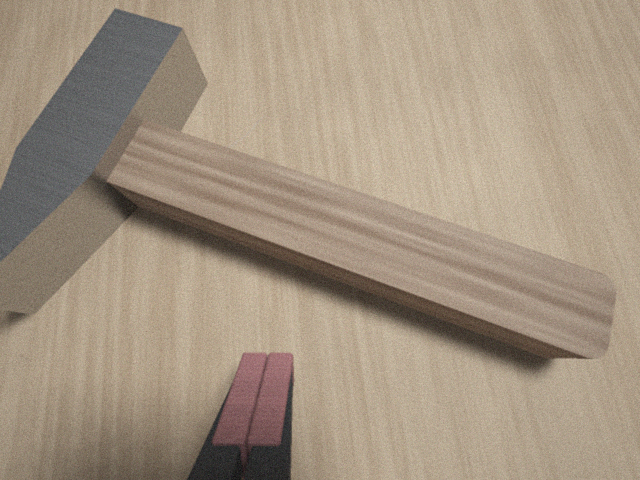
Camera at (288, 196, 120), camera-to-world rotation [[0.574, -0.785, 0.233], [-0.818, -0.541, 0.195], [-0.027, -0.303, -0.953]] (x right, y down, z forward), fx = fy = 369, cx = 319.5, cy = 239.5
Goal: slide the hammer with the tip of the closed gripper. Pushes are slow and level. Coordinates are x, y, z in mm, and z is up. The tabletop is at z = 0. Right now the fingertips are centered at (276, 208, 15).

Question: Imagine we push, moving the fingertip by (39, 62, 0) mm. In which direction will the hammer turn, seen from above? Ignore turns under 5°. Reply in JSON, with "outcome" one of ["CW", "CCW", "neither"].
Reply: {"outcome": "CCW"}

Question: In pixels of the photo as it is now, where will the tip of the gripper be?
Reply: (191, 150)

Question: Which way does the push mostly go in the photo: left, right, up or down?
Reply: up

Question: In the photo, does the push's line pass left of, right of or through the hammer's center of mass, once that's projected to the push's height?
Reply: Right of it
